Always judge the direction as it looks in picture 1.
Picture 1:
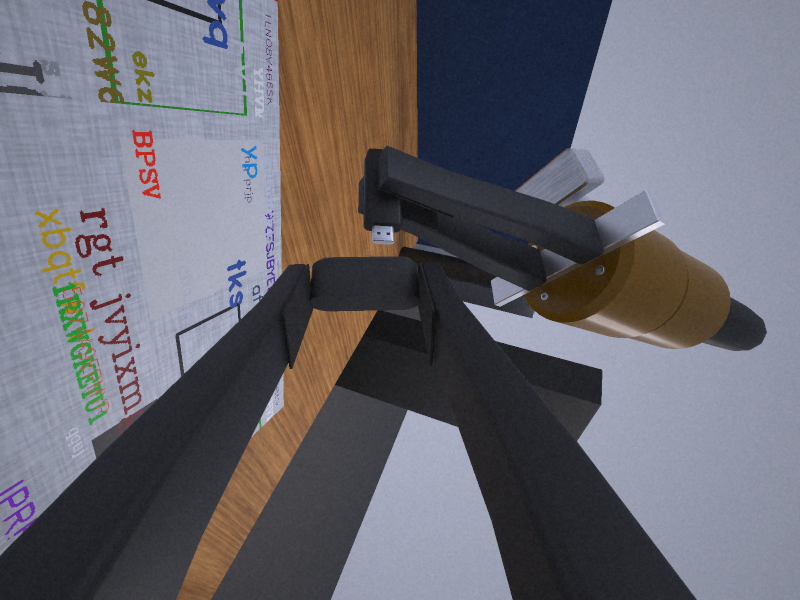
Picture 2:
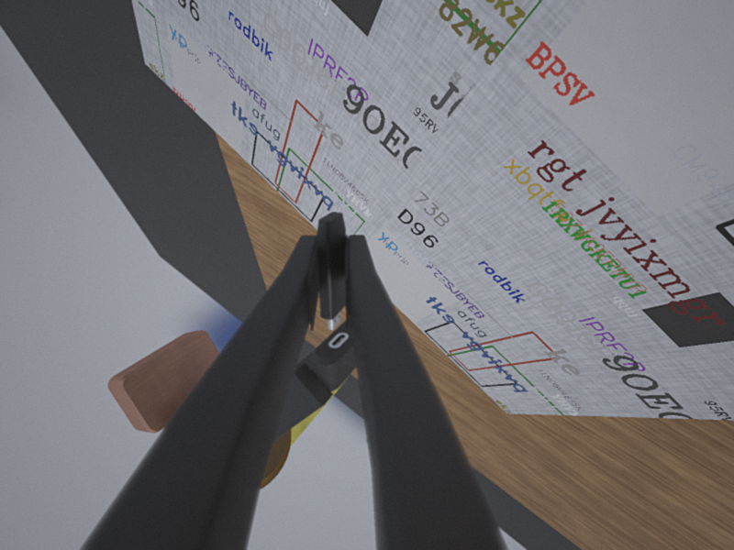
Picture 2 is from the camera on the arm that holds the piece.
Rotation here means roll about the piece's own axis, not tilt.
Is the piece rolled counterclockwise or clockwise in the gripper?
Counterclockwise
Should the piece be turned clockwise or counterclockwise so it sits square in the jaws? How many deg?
Clockwise, 24.0 degrees
